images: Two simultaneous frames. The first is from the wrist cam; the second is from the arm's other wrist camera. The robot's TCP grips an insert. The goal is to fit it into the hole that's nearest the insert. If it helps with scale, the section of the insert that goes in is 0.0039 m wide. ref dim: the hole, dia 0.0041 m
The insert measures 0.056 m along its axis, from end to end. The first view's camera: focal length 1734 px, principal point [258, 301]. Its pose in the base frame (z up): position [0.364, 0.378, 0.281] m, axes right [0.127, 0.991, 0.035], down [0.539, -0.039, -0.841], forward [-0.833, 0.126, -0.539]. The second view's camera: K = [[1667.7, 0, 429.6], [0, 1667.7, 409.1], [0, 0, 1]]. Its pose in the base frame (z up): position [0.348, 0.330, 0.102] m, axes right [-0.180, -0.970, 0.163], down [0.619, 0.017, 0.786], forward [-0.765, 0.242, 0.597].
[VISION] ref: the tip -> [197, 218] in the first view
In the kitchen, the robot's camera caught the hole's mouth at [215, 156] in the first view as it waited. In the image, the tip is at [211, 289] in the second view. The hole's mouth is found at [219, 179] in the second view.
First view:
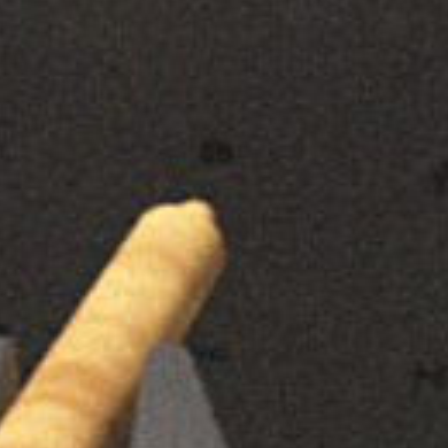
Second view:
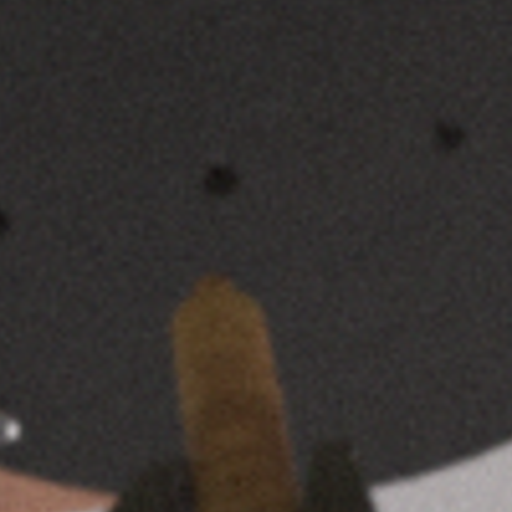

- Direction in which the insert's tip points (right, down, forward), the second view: [-0.19, -0.61, 0.77]
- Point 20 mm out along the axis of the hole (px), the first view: [186, 246]
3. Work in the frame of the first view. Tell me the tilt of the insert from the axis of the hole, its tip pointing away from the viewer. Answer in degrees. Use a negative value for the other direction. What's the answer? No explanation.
1
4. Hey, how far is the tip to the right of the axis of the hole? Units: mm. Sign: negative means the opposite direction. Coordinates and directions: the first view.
0.2
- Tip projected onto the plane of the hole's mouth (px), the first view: [224, 136]
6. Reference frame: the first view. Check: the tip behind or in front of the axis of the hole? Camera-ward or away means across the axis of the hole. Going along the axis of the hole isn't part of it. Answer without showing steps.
In front
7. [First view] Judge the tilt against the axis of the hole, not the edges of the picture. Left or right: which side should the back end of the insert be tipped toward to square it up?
Right
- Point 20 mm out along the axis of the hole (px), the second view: [213, 273]
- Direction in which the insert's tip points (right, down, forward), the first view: [0.24, -0.47, 0.85]
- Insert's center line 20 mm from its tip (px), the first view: [138, 312]
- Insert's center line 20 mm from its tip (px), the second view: [231, 405]
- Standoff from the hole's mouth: 18.7 mm
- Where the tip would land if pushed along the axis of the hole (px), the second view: [217, 201]
